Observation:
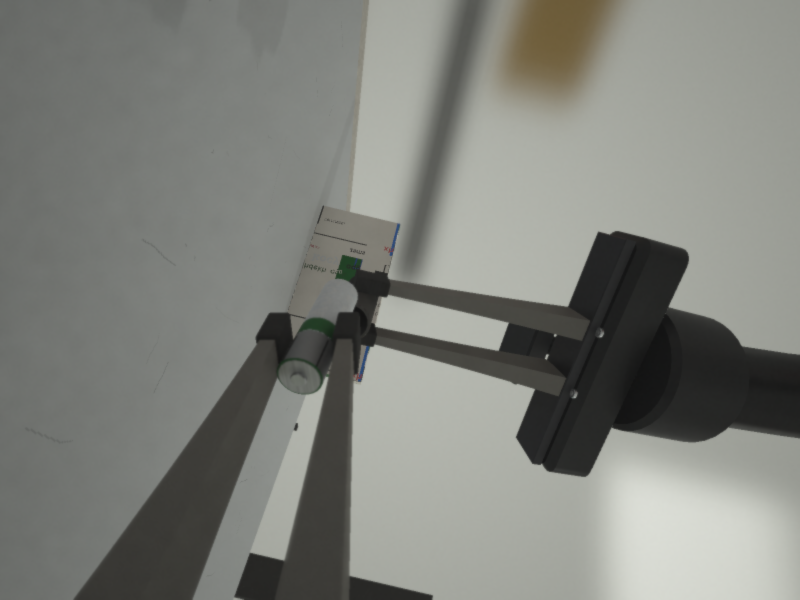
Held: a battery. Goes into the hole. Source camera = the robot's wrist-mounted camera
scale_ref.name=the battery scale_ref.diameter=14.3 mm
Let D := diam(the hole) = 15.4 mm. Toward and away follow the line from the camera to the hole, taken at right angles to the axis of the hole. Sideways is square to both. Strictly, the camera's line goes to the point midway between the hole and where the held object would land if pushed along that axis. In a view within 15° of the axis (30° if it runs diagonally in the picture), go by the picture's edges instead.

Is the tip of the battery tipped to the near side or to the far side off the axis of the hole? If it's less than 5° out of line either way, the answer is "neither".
near side
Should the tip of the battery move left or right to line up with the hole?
right
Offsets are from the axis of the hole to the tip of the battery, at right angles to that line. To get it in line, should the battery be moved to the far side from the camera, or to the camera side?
To the far side from the camera, 12 mm.
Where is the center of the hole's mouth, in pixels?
(349, 322)
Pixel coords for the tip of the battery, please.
(340, 294)
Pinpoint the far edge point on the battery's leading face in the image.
(334, 307)
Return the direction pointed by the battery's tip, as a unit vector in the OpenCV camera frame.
[0.13, -0.51, 0.85]
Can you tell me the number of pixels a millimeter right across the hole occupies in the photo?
2.4
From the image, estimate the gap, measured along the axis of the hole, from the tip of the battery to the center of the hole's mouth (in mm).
7 mm
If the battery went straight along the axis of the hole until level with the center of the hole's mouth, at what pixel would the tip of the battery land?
(343, 289)
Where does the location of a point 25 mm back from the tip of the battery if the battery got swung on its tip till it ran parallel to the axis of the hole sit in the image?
(327, 315)
